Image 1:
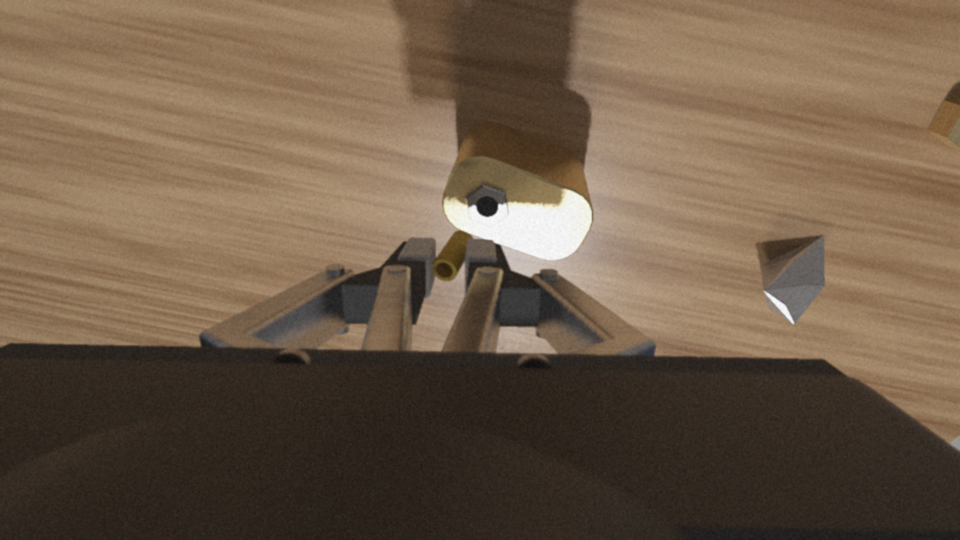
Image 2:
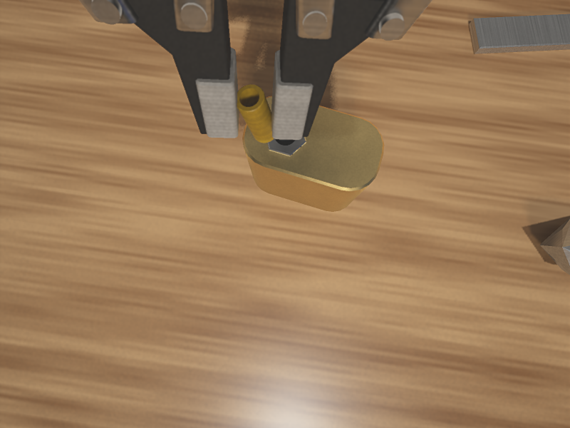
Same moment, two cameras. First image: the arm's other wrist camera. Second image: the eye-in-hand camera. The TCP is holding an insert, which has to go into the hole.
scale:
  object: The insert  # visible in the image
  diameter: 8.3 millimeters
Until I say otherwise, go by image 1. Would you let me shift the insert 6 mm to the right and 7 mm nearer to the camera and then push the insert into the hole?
Not yet. Tilt the insert's tail end 9° to the right, pivoting on its leading end. Then make that move, and slide it straight in.
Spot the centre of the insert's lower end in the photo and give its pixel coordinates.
x=462, y=240
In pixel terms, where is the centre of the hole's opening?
x=487, y=207
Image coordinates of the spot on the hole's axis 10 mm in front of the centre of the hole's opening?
x=484, y=220
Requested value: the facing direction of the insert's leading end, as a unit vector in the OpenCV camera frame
[0.26, -0.51, 0.82]
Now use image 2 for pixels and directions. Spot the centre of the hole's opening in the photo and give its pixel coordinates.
x=285, y=134
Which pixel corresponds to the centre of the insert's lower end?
x=265, y=131
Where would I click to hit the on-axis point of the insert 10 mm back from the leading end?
x=257, y=115
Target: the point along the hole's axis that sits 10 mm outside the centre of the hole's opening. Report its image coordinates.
x=285, y=122
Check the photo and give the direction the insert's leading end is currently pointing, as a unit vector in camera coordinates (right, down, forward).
[0.15, 0.20, 0.97]
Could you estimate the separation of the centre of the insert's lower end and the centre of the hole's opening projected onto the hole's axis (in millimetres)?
15
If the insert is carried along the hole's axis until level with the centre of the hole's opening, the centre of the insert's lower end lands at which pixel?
x=267, y=149
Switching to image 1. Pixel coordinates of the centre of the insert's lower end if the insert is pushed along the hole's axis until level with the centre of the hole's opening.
x=468, y=220
